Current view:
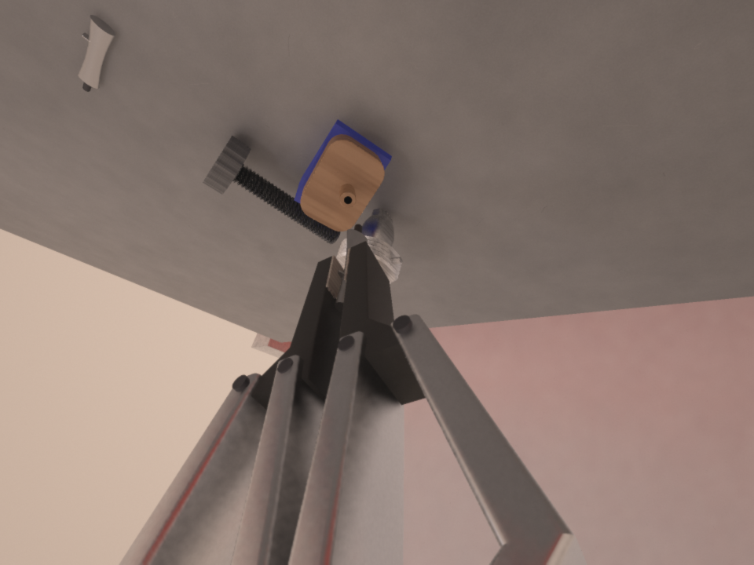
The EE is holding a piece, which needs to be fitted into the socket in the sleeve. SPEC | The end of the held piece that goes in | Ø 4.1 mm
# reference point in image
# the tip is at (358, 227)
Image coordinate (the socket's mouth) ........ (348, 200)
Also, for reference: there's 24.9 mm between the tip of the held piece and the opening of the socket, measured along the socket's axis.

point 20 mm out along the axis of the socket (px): (349, 213)
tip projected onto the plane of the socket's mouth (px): (355, 209)
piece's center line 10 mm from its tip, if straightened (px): (359, 235)
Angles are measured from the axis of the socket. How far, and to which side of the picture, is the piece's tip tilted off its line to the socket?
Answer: 6° to the right
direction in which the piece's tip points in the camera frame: [0.00, -0.57, 0.82]
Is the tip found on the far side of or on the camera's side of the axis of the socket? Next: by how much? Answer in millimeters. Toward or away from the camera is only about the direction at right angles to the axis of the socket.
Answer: 6.1 mm to the far side
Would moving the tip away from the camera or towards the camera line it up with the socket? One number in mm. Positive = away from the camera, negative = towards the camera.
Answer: -6.1
